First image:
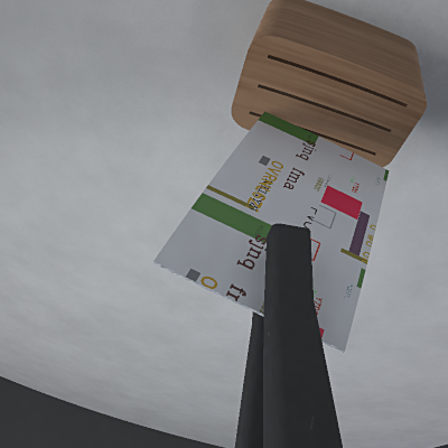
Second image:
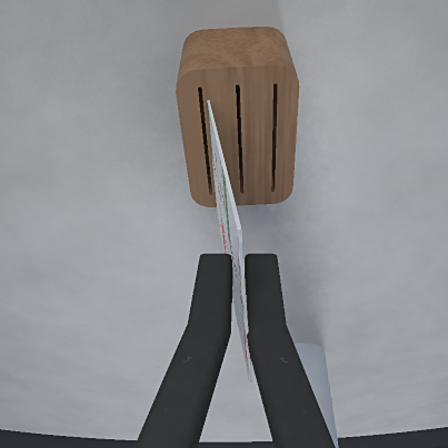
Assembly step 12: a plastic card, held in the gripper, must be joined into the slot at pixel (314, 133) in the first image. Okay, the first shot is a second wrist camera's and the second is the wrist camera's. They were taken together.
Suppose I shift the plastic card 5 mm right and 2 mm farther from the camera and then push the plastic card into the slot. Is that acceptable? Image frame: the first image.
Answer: Not yet. That move goes the wrong way. Tilt the plastic card's rear end 10° right and 9° farther from the camera, pivoting on its tip. Shift the plastic card 5 mm left and 2 mm farther from the camera. Then slide it straight in.
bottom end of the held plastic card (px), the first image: x=327, y=140
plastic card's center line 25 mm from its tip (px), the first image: x=310, y=175
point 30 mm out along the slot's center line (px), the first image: x=306, y=185
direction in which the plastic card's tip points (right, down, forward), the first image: [0.27, -0.68, 0.68]
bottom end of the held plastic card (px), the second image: x=213, y=163
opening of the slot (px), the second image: x=205, y=146
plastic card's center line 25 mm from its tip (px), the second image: x=219, y=194
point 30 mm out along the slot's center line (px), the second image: x=204, y=196
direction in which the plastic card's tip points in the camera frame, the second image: [-0.17, -0.64, 0.75]
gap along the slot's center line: 6 mm
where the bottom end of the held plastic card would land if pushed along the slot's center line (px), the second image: x=213, y=154
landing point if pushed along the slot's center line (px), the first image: x=328, y=131

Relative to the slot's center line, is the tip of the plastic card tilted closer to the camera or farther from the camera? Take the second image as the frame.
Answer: farther

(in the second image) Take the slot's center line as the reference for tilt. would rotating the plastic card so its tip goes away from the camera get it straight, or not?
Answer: no

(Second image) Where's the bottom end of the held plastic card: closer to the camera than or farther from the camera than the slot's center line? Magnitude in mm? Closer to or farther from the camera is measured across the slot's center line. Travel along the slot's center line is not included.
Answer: 4 mm farther
